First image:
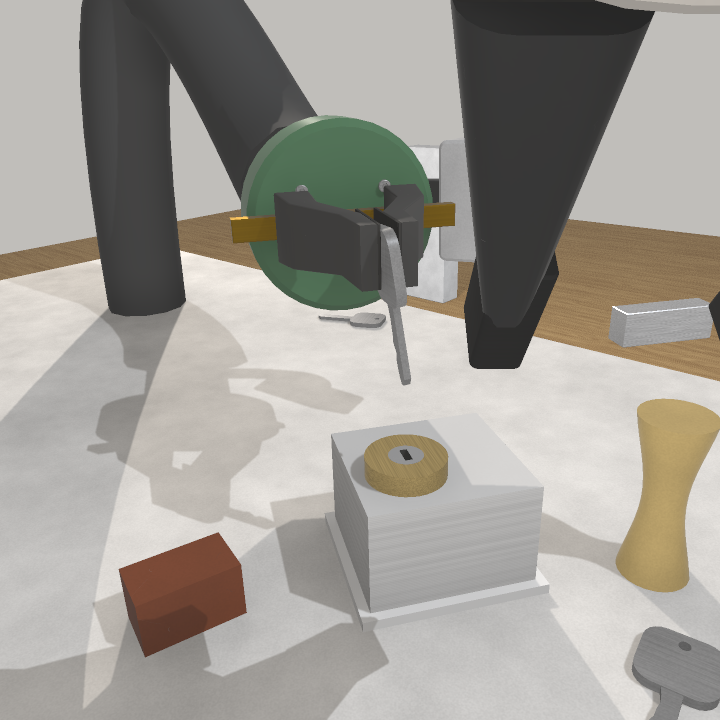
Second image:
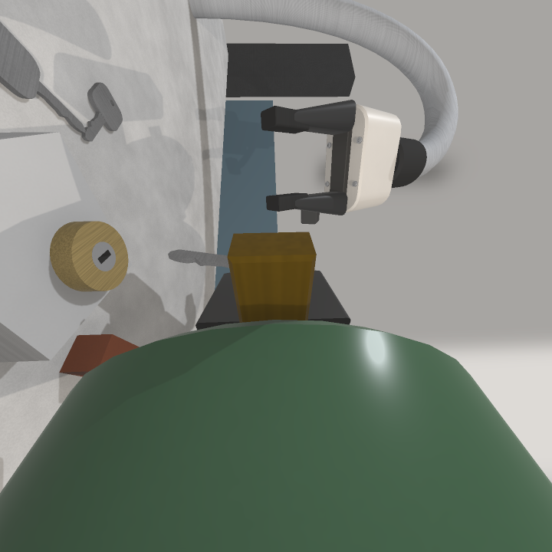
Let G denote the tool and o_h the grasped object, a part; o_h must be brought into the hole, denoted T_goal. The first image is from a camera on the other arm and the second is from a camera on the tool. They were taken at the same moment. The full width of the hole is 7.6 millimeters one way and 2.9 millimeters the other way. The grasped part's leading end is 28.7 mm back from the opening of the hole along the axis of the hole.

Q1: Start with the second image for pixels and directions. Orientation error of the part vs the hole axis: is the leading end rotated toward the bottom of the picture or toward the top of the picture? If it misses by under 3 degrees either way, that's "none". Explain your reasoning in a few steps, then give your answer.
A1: Leading end at (169, 255)
20 mm back along its center line: (214, 260)
If it were straight, that would be at (214, 253)
The difference has a component of 6.8 px toward the bottom of the picture
At about 2.21 px/mm, that's 6.8 / 2.21 = 3.1 mm
Its rear end leans asin(3.1 / 20) = 9° that way, so its leading end points toward the top of the picture
Answer: Up

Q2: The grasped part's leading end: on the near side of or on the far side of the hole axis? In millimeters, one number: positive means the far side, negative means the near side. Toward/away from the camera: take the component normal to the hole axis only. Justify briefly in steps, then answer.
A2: The second image: leading end at (169, 255), hole at (104, 256)
The first image: leading end at (405, 383), hole at (405, 454)
Let g be the gap along the axis, d the offset away from the second image's camera, and s the offset downward in the second image
s ≈ 0.0 mm
In the second image it looks 22.6 mm out along the axis: 0.79 g + 0.61 d = 22.6
In the first image it looks 24.6 mm out along the axis: 0.86 g - 0.5 d + 0.13 s = 24.6
Solving: g = 28.6 mm, d = 0.0 mm
Answer: 0.0

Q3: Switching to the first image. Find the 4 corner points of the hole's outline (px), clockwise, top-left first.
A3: (399, 450), (406, 449), (413, 459), (405, 460)

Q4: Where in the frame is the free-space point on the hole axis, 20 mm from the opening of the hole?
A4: (405, 406)

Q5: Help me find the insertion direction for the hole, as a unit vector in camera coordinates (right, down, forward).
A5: [0.03, 0.92, 0.38]

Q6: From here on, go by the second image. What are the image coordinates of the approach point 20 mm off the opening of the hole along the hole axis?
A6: (150, 255)

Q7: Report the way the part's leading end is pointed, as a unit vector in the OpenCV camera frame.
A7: [-0.99, -0.13, -0.04]

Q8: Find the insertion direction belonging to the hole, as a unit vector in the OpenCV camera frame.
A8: [-1.00, 0.03, -0.03]

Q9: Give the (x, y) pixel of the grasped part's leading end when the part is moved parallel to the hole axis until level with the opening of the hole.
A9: (104, 256)

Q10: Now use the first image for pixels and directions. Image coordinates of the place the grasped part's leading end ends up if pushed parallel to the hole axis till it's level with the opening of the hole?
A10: (405, 454)

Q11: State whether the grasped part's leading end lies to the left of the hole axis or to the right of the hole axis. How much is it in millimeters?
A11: 0.0 mm

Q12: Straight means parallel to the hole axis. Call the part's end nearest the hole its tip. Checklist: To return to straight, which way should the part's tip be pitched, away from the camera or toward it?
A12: The tip should be pitched 2° away from the camera.

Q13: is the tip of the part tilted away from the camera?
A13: no
